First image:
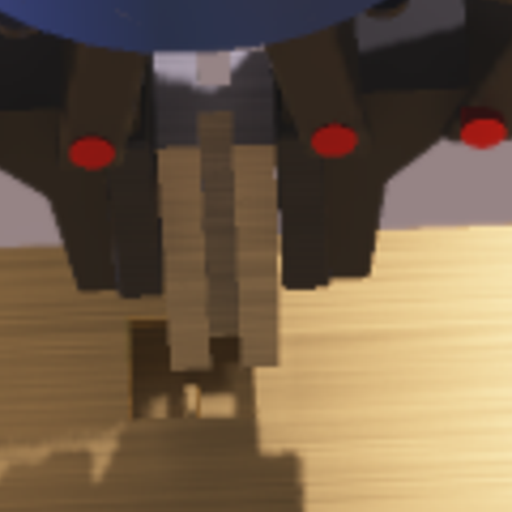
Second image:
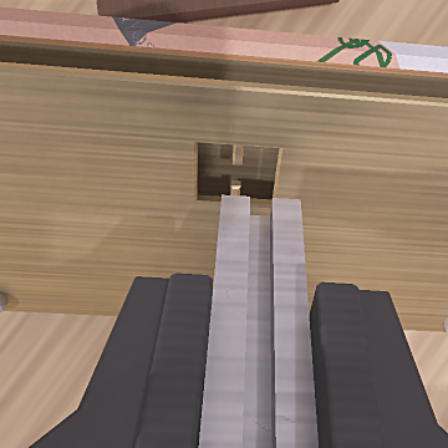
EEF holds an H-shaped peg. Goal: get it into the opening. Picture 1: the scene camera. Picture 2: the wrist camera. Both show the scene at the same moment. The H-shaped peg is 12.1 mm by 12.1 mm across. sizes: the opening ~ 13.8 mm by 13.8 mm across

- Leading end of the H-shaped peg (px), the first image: (224, 323)
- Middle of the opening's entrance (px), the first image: (191, 365)
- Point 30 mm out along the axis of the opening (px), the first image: (178, 198)
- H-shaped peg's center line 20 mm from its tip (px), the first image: (219, 216)
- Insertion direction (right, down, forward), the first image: [0.04, 0.50, 0.87]
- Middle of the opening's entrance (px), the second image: (236, 177)
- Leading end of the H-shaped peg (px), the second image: (258, 222)
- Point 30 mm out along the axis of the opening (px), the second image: (223, 342)
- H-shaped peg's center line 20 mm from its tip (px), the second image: (256, 343)
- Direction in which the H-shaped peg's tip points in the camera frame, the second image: [-0.01, -0.67, 0.74]
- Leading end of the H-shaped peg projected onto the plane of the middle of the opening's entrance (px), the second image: (259, 183)
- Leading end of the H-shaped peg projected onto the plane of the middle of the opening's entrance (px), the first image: (227, 371)
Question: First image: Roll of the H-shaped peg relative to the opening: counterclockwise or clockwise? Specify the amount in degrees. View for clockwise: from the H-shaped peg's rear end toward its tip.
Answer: 0°
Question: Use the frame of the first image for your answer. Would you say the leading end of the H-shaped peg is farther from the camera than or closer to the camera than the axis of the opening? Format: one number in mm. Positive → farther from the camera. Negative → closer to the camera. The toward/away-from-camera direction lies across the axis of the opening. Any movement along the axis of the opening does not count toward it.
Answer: -1.2
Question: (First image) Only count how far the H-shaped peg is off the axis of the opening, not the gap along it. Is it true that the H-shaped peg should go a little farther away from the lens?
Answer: Yes
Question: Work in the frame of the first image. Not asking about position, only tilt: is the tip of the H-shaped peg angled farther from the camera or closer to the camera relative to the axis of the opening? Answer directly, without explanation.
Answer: Farther
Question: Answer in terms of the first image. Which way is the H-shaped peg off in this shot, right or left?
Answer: It's off to the right.
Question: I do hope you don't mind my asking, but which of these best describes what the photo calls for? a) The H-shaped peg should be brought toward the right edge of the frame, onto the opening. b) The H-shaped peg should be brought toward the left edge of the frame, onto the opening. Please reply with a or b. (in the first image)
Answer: b
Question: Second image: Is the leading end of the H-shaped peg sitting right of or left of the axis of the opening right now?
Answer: Right
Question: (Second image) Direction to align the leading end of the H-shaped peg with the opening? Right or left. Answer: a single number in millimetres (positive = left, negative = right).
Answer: 4.0
